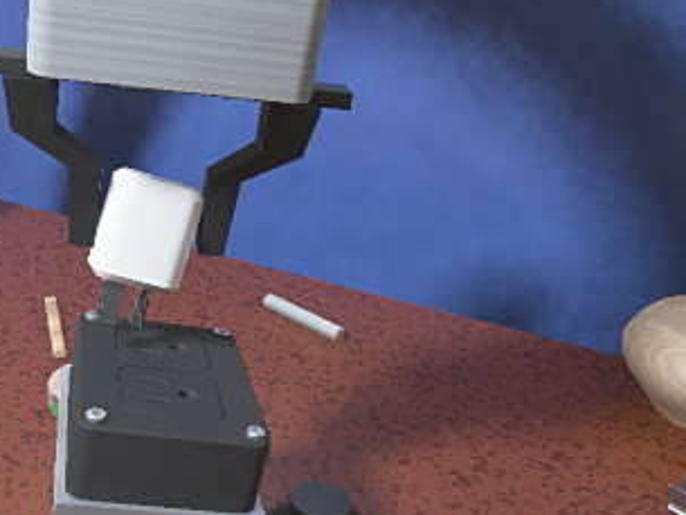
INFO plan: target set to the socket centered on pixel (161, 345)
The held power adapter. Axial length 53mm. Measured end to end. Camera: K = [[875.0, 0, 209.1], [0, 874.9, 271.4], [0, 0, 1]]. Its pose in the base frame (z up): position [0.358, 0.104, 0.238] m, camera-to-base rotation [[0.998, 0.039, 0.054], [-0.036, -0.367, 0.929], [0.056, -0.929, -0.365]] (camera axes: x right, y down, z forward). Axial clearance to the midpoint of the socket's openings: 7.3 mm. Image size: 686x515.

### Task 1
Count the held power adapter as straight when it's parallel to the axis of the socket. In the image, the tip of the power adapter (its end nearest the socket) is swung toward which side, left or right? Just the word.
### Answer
left
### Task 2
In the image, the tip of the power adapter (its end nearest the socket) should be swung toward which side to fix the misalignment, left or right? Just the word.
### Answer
right
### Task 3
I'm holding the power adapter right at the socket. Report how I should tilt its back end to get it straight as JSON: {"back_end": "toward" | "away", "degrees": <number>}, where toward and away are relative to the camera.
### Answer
{"back_end": "toward", "degrees": 11}
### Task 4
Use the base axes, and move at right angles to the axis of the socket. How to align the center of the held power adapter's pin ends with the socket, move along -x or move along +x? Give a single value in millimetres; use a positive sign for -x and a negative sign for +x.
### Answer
-16.7
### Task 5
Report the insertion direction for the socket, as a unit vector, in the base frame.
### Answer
[-0.15, -0.01, -0.99]
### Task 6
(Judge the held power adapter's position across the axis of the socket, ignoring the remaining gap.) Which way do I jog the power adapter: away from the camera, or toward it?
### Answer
away
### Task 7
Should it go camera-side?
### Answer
No.
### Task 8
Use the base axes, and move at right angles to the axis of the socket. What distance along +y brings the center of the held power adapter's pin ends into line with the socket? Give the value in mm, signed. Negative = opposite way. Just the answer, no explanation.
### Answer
3.5
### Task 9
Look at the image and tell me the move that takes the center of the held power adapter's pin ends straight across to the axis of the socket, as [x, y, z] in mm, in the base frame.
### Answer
[16.7, 3.5, -2.5]
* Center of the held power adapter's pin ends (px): (118, 323)
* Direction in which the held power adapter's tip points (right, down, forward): [-0.29, 0.94, 0.15]
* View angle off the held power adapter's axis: 76°
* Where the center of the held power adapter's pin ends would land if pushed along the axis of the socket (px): (115, 342)
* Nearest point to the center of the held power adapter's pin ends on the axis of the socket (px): (165, 327)
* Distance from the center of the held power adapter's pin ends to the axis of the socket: 17.2 mm
